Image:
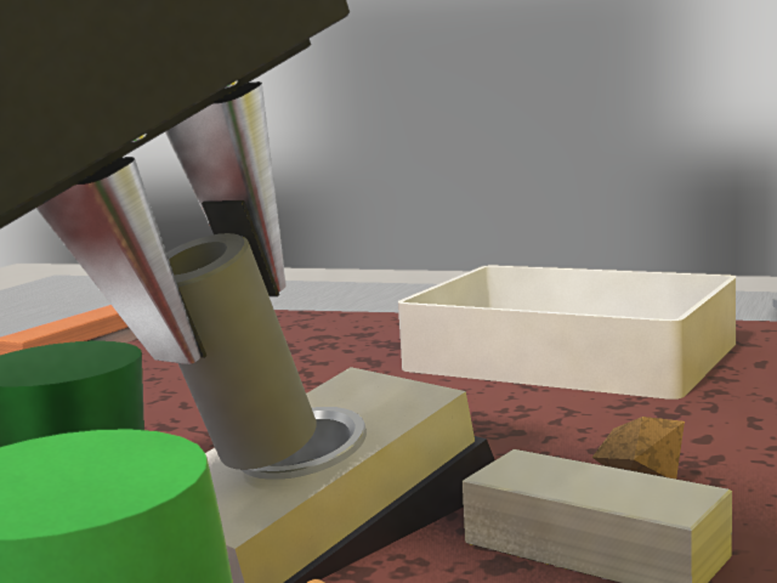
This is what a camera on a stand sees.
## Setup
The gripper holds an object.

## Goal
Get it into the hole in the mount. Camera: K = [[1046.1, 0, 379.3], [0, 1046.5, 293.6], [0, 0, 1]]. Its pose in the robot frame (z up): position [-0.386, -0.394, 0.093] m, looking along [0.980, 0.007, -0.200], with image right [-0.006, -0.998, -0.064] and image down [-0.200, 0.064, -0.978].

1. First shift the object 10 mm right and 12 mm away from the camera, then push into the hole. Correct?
Not yet. Swing the object's rear end 6 deg right and 5 deg away from the camera, pivoting on its tip. Then make that move, and push it straight in.

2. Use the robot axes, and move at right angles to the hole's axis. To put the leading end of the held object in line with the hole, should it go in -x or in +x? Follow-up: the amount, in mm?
+x, 13 mm

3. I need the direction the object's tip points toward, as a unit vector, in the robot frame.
[0.24, -0.22, -0.94]

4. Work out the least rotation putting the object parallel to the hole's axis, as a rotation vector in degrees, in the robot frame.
[5, 6, 0]

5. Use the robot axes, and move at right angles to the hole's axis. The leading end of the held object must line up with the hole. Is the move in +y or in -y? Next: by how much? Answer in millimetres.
-y, 7 mm

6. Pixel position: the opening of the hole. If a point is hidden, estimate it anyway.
[299, 437]

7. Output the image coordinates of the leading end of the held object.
[267, 437]

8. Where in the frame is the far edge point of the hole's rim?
[293, 417]

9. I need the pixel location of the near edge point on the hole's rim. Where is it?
[306, 459]

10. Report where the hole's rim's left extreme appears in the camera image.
[250, 450]

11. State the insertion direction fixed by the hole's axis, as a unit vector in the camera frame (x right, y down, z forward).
[0.19, 0.93, 0.33]

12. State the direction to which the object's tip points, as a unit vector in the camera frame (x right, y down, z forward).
[0.28, 0.86, 0.42]

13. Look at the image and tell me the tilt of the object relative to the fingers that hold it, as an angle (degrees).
0 deg

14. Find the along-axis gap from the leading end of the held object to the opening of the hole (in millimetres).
9 mm

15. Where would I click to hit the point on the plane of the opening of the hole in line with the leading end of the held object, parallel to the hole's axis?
[273, 462]
